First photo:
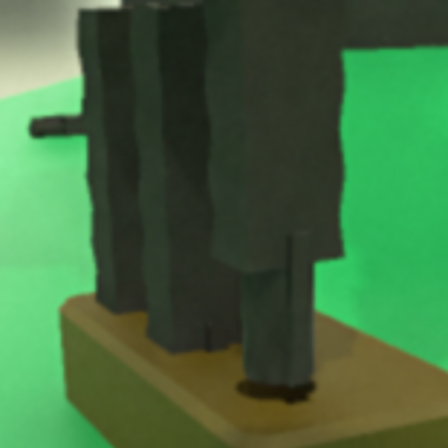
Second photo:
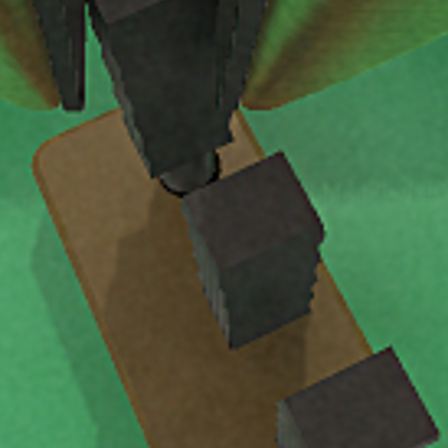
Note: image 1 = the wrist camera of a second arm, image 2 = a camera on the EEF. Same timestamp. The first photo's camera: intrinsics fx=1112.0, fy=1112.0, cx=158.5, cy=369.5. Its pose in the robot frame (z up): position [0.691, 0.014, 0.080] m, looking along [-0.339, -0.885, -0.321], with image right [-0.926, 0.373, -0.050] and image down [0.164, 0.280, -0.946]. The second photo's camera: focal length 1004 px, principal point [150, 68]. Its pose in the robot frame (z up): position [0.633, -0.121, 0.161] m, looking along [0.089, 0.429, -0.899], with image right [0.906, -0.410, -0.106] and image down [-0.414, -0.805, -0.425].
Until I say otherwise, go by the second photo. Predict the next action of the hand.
It's lined up and straight, so guide it straight in.
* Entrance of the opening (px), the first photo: [276, 386]
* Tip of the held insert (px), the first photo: [279, 373]
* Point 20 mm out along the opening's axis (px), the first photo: [272, 185]
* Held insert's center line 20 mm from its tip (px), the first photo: [275, 170]
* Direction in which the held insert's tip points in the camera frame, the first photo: [0.05, 0.94, 0.32]
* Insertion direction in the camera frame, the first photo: [0.05, 0.95, 0.32]
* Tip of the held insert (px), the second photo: [185, 165]
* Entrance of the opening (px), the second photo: [189, 168]
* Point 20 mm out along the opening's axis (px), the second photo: [176, 106]
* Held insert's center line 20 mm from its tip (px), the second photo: [172, 102]
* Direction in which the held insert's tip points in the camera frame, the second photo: [0.10, 0.43, 0.90]
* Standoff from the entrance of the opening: 1.4 mm
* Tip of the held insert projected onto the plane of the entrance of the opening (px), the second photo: [186, 169]
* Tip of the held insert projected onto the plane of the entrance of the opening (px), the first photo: [279, 386]
